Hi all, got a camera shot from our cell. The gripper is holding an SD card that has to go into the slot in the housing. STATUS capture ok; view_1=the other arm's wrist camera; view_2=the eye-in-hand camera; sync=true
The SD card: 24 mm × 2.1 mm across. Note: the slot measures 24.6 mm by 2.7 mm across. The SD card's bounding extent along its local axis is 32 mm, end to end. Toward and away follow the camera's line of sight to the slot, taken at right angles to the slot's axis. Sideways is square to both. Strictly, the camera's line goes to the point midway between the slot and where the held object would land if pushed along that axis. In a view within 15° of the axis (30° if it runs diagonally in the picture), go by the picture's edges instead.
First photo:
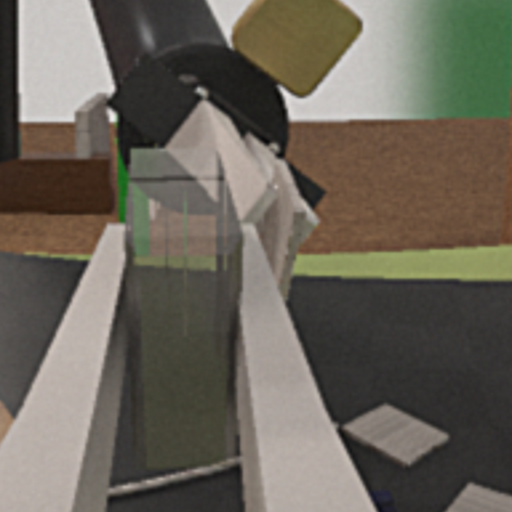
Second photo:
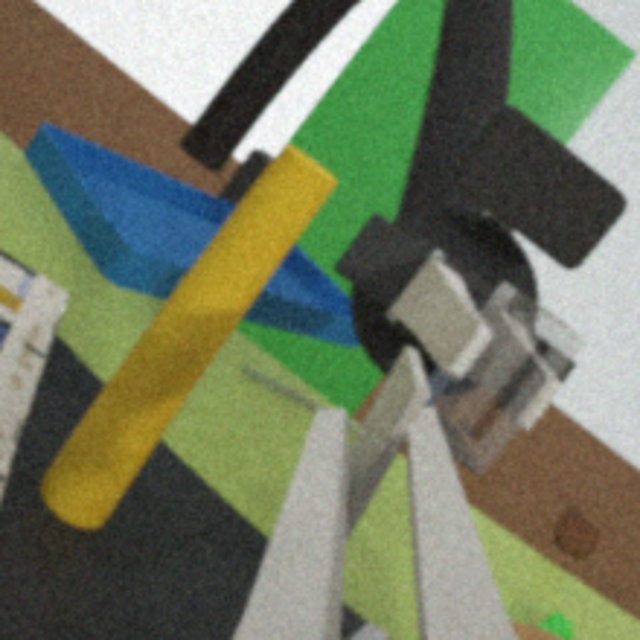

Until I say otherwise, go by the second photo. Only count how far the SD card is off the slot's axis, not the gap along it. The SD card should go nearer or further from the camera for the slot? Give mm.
Further, 14.5 mm.
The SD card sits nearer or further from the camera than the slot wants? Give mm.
Nearer, 14.5 mm.
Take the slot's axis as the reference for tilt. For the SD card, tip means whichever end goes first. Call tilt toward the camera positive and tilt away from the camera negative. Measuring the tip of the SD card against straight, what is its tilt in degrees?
-2.4°
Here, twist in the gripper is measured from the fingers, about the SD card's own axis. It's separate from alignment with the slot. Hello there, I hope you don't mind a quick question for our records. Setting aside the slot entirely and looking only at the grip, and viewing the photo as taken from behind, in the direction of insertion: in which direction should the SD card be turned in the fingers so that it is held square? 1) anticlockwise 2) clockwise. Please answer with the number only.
1
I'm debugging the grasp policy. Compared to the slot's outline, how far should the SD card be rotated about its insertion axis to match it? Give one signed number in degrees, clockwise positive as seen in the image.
8.6°
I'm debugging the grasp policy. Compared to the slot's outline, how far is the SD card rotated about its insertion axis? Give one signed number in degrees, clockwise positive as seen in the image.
-8.6°
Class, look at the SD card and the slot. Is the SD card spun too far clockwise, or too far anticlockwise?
anticlockwise
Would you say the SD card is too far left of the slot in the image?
Yes
